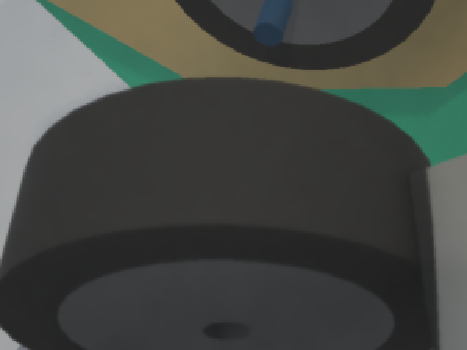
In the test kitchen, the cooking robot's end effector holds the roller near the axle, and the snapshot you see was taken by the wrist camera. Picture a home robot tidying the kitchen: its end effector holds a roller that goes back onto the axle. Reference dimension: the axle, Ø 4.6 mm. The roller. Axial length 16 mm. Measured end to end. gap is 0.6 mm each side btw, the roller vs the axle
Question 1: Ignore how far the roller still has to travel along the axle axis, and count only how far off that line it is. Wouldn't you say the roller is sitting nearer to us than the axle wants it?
No
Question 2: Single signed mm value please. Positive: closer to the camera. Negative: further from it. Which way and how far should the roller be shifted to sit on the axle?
1.6
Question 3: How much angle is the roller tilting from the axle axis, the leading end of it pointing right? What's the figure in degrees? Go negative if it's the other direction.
-12.7
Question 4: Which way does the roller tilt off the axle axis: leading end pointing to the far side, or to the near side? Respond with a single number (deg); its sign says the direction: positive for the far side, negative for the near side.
-0.3
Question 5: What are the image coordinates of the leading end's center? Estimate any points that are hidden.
[233, 203]
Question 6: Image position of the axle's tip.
[267, 34]
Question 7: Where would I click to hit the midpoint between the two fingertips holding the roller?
[240, 253]
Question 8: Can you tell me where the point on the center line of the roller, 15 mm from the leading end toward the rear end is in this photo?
[228, 320]
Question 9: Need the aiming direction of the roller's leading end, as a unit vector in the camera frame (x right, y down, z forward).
[0.00, -0.81, 0.58]
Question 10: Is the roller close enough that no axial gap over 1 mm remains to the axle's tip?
No
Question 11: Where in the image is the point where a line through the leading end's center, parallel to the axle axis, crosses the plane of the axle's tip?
[281, 47]
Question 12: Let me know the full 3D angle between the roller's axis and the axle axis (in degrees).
12.7 degrees
